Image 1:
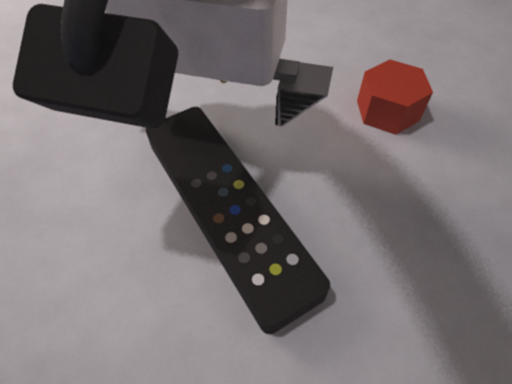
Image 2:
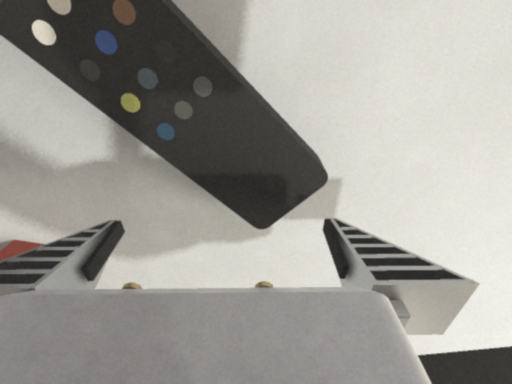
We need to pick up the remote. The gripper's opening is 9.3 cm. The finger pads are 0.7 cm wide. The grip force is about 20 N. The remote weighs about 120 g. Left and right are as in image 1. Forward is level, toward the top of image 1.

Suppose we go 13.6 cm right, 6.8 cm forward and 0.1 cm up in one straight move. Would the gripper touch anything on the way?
Yes.
